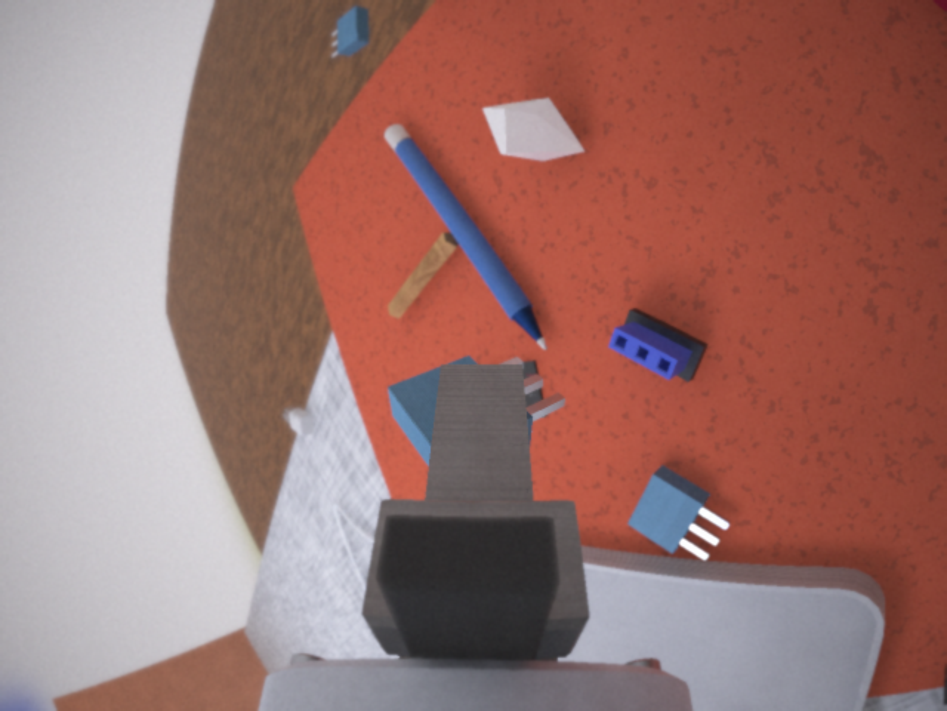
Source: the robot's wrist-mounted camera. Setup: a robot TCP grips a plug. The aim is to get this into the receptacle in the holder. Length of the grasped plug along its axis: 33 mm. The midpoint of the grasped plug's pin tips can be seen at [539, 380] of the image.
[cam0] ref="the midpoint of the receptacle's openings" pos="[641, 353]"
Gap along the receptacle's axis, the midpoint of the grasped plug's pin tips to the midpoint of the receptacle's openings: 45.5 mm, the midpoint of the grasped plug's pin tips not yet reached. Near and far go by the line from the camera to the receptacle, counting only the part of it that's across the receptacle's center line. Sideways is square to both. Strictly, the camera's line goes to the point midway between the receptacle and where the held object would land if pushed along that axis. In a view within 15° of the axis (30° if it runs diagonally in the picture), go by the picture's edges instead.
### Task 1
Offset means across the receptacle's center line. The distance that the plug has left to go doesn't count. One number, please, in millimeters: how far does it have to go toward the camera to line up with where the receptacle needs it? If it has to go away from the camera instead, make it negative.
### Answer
+5.1 mm
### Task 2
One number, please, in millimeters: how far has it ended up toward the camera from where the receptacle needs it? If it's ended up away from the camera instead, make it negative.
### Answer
-5.1 mm
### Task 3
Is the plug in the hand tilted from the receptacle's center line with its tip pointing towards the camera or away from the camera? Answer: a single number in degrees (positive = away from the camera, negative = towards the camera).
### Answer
-21
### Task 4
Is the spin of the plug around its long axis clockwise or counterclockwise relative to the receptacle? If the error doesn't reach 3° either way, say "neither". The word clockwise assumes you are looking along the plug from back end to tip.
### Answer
neither
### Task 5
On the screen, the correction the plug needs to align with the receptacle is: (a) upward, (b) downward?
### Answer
(b) downward
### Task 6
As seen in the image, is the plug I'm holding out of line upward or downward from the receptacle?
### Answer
upward
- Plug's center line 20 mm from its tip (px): [468, 412]
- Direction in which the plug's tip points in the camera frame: [0.85, -0.33, 0.42]
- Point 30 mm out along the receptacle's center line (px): [595, 374]
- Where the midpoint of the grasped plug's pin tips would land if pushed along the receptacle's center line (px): [623, 346]
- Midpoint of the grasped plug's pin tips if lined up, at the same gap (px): [562, 389]
